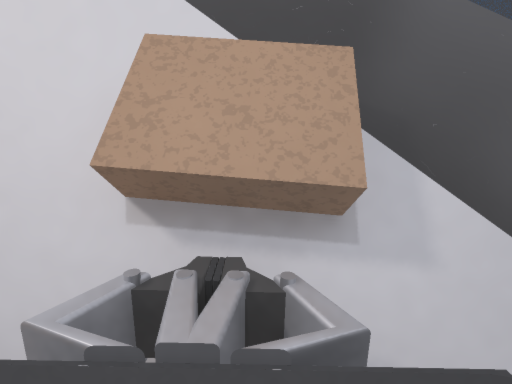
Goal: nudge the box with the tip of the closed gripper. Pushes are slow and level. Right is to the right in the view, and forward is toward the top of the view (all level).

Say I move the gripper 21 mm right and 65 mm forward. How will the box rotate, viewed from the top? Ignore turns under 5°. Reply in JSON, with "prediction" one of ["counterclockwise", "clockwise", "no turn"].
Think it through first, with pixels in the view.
The push goes from (219, 284) to (271, 139).
In the view, it goes mostly up.
The center of mass is at (239, 121). Projected to the push's height, it's at (240, 127).
The push's line passes right of the center of mass.
Pushing up, right of the center of mass, turns it counterclockwise.
Answer: {"prediction": "counterclockwise"}

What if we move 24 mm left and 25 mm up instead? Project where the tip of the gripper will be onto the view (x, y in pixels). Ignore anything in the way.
(123, 276)

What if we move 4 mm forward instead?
(220, 274)
